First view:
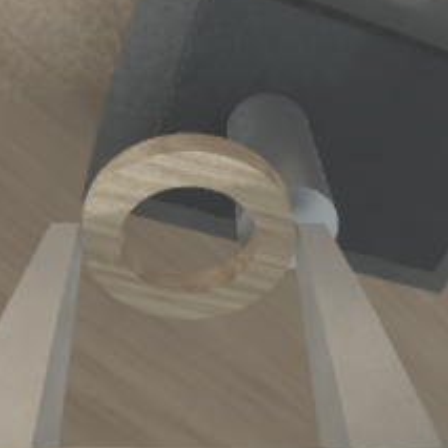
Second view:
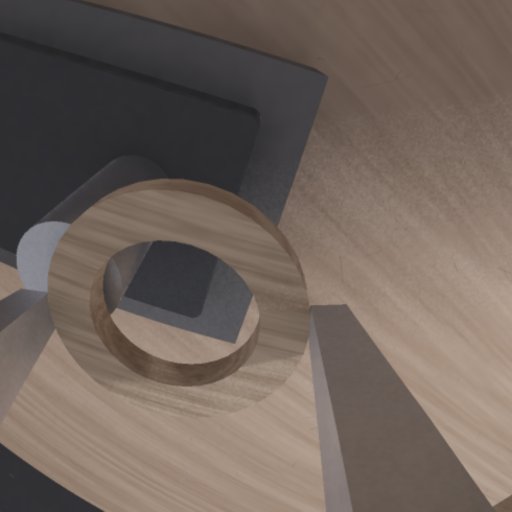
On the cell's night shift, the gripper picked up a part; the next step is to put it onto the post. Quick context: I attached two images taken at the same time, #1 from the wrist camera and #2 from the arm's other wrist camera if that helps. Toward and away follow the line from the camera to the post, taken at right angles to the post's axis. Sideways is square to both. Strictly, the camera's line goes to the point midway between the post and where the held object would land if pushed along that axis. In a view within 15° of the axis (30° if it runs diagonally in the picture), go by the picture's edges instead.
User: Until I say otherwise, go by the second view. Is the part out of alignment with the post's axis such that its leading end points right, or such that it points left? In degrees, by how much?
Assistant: Right, 2°
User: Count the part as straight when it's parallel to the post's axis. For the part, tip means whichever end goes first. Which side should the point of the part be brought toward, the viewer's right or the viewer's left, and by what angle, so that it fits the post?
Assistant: The viewer's left, 2°
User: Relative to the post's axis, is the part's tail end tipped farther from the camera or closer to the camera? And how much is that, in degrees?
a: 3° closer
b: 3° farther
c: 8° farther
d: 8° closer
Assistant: a
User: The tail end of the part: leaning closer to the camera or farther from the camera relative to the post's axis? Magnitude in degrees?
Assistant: Closer, 3°
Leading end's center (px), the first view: [188, 222]
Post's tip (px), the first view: [288, 228]
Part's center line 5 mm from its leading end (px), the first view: [188, 237]
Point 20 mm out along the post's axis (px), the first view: [300, 286]
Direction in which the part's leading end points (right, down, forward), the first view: [0.00, -0.62, 0.79]
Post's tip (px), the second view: [66, 275]
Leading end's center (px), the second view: [179, 300]
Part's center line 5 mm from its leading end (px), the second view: [174, 314]
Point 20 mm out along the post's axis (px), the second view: [18, 336]
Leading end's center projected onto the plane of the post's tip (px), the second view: [181, 296]
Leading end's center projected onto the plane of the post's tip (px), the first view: [188, 219]
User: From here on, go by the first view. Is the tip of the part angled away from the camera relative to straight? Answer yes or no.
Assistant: no
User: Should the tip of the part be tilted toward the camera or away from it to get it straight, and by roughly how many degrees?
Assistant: Away from the camera, 3°
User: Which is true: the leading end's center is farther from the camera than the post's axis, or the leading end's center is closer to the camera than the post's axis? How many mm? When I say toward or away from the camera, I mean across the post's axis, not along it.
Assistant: Closer, 5.6 mm
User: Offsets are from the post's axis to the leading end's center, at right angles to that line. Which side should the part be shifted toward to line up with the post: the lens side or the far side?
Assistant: the far side
